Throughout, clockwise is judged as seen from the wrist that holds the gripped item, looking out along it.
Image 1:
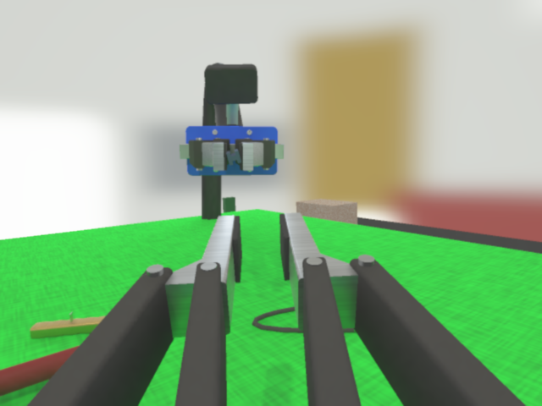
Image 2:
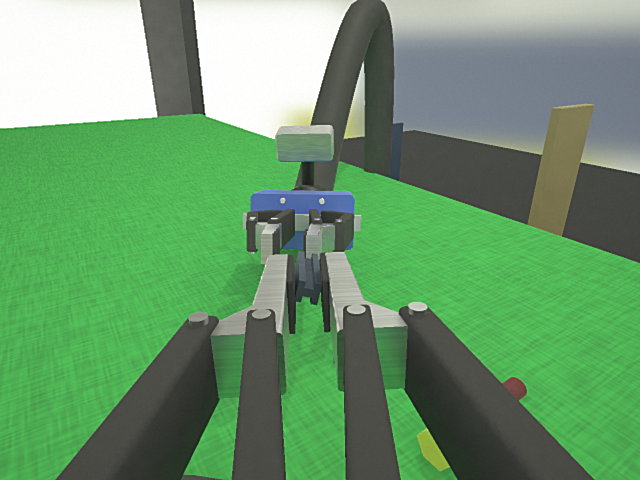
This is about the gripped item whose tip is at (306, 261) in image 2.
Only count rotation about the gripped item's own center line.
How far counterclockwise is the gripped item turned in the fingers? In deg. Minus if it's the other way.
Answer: -14
